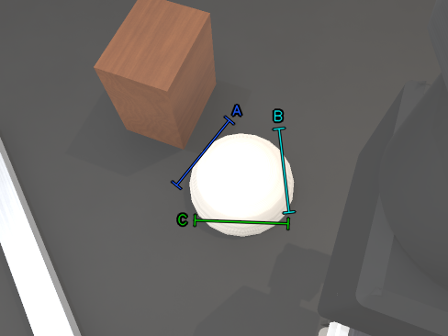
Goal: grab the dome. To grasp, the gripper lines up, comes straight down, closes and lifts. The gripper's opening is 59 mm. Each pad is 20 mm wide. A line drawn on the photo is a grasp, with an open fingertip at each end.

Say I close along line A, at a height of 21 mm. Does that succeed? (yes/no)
no
